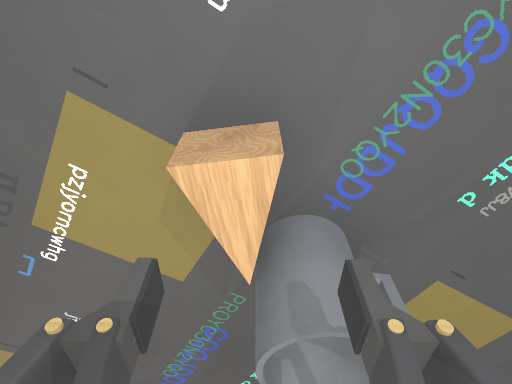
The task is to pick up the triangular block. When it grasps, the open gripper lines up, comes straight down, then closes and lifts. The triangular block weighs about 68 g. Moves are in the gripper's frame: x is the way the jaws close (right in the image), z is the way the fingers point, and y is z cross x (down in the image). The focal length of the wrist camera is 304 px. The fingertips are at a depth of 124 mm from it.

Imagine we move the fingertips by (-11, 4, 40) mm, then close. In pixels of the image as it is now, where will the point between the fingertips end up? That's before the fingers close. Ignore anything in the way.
(230, 221)

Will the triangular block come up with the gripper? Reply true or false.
false

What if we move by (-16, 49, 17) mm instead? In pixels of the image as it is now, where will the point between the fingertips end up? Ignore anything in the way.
(220, 314)

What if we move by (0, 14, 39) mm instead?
(251, 236)

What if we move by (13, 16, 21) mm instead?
(278, 264)

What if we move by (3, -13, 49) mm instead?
(257, 184)
